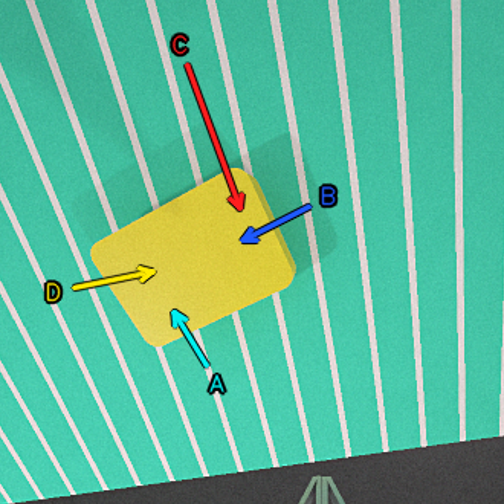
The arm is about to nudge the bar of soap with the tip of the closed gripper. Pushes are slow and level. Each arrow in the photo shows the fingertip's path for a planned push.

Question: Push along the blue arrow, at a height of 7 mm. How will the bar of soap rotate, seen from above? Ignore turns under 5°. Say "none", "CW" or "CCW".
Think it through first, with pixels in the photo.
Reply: The push goes from (309, 206) to (243, 240).
In the photo, it goes mostly left.
The center of mass is at (200, 263).
The push's line passes through the center of mass.
Pushing left, through the center of mass, slides it with almost no turn.
Answer: none
